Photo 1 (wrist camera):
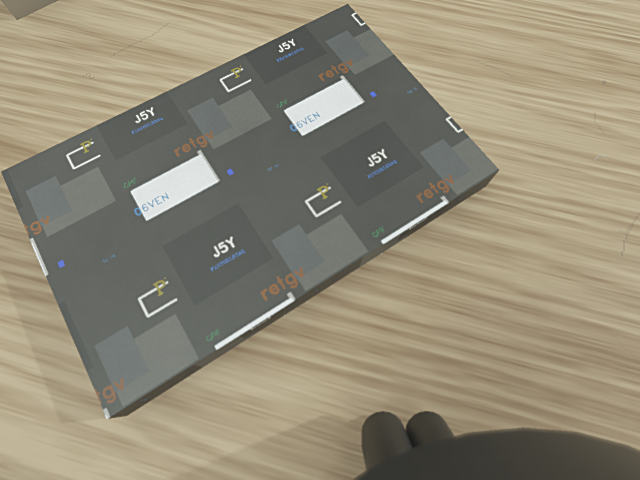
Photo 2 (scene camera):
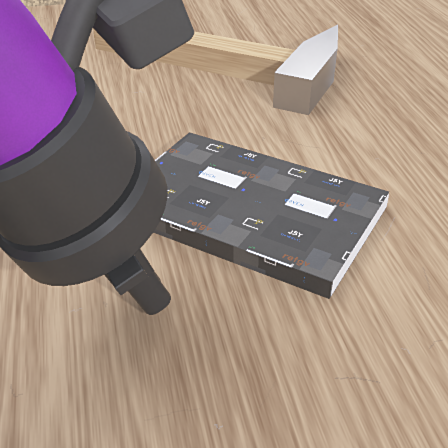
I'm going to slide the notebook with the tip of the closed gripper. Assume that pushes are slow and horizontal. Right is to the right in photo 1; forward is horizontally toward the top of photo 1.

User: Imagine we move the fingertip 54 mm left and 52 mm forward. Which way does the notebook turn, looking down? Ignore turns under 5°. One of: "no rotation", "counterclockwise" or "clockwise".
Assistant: clockwise

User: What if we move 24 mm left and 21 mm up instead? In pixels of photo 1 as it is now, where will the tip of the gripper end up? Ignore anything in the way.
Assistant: [326, 446]

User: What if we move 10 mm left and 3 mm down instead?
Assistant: [369, 435]
